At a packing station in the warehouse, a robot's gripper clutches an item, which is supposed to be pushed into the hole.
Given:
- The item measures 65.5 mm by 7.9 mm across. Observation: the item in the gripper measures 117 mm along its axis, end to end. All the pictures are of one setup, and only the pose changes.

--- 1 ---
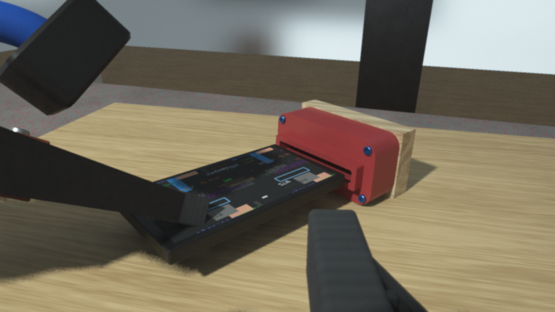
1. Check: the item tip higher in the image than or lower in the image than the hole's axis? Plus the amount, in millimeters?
0 mm

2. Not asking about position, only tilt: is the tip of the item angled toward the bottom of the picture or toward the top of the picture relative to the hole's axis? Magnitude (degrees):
0°

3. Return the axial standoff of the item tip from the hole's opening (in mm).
4

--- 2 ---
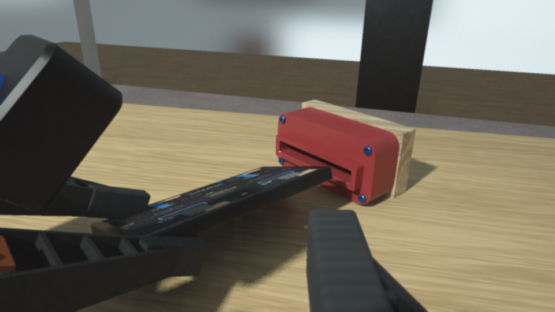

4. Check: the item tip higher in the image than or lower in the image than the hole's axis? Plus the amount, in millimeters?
3 mm lower

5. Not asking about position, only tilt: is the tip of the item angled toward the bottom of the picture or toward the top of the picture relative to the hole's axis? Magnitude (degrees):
1° down

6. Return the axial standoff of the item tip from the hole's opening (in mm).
18
